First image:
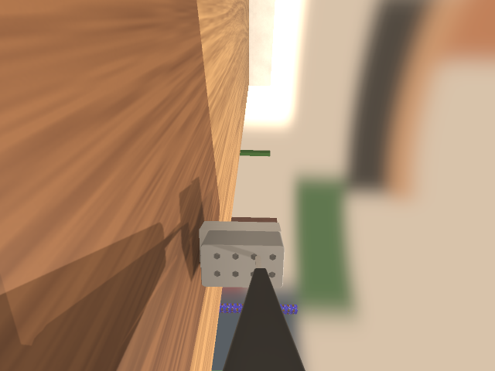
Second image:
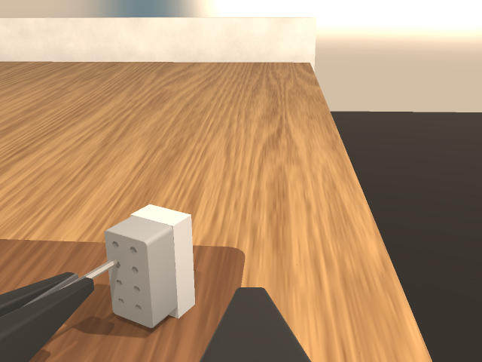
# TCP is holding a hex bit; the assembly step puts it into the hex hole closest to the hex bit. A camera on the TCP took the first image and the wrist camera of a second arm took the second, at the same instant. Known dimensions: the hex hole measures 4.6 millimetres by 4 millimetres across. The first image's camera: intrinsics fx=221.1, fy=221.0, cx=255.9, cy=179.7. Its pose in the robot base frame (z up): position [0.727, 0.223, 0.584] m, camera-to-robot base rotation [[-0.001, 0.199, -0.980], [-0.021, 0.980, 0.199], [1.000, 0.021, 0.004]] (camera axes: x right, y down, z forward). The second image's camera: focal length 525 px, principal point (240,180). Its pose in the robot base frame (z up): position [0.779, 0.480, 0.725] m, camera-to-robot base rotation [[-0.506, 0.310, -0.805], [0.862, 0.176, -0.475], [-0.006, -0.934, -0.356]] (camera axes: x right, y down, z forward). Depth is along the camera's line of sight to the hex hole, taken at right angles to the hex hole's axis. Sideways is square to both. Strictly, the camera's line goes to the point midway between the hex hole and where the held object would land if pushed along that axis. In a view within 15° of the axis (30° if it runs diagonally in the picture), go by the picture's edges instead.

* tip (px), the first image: (257,257)
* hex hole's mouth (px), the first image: (254,256)
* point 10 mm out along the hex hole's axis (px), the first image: (253,266)
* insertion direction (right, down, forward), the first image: [0.00, -0.20, 0.98]
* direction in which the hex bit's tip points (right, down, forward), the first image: [-0.03, -0.21, 0.98]
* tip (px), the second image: (115,261)
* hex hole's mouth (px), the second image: (117,264)
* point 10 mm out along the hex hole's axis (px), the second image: (104,272)
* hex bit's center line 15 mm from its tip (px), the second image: (94,273)
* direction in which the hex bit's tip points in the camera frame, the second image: [0.50, -0.28, 0.82]
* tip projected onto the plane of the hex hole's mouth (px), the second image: (116,260)
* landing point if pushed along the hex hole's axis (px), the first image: (257,256)
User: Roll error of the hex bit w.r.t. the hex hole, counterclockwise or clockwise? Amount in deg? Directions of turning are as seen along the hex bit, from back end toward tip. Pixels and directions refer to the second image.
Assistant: Unclear from this view: probably between 17° clockwise and 23° counterclockwise. I'd look again from closer, or from another side.
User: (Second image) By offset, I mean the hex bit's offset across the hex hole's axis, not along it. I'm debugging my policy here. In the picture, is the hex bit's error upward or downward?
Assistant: Upward
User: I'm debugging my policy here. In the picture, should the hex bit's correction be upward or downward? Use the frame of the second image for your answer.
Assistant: Downward
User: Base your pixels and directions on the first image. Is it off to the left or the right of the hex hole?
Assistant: right
